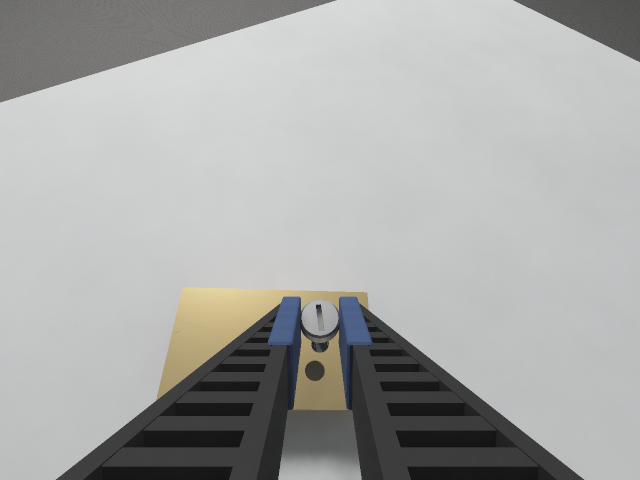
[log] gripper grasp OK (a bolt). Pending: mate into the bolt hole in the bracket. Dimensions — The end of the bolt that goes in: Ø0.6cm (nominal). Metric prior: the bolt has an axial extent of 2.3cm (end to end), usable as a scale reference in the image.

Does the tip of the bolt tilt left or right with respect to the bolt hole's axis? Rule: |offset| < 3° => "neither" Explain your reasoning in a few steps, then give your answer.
Tip at [319, 344]
20 mm back along its center line: [319, 321]
If it were straight, that would be at [324, 322]
The difference has a component of 4.4 px left
At about 3.51 px/mm, that's 4.4 / 3.51 = 1.3 mm
Its rear end leans asin(1.3 / 20) = 4° that way, so its tip points right
Answer: right
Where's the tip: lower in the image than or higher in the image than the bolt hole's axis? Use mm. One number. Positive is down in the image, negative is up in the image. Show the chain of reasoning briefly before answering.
Tip at [319, 344], bolt hole at [314, 370]
Gap along the axis ≈ 18.4 mm
Pushed straight in, it lands at [316, 359]
Its miss has a component of 11.5 px up in the image
Scale that way ≈ 2.77 px/mm
Offset = 11.5 / 2.77 = 4.2 mm
Answer: -4.2
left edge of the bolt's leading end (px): [311, 344]
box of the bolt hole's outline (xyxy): [304, 360, 324, 380]
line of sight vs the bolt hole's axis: 13°
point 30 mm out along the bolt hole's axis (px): [320, 346]
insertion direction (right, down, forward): [-0.06, 0.55, 0.83]
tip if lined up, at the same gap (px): [317, 356]
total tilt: 4°
